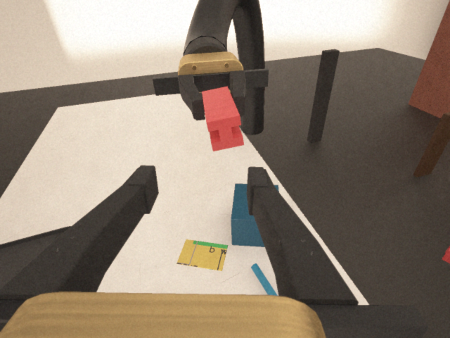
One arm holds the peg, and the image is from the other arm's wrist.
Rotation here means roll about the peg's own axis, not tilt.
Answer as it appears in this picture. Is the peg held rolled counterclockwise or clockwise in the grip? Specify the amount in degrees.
Counterclockwise, 7.2 deg
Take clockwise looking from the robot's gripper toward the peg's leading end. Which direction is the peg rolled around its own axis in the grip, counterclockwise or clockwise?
Clockwise
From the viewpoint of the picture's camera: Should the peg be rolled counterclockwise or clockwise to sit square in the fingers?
Clockwise
